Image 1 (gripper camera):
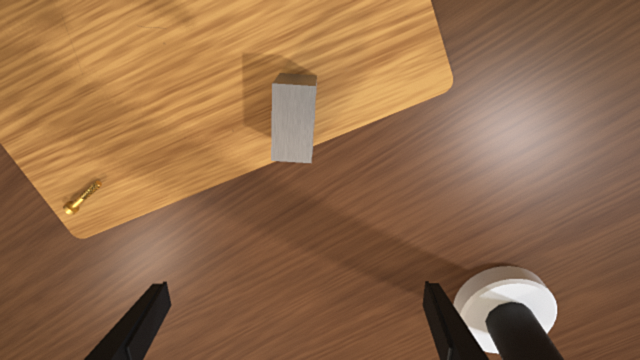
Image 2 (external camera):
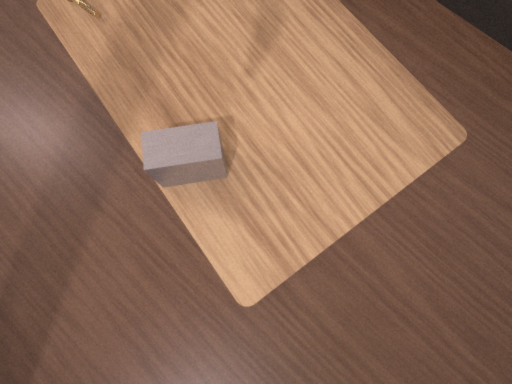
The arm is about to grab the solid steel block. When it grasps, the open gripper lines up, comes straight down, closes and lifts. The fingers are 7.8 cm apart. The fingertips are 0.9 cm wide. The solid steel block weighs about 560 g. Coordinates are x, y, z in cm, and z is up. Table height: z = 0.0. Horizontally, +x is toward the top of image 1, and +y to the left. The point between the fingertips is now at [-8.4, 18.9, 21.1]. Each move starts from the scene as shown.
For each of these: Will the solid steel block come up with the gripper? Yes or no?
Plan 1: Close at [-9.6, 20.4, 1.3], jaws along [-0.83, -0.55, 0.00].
No
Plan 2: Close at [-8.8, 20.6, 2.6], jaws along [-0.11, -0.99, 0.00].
Yes
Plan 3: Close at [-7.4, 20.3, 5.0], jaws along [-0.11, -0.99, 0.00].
No
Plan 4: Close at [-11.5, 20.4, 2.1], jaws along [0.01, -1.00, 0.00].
No
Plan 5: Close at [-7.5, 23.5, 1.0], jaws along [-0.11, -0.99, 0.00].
No
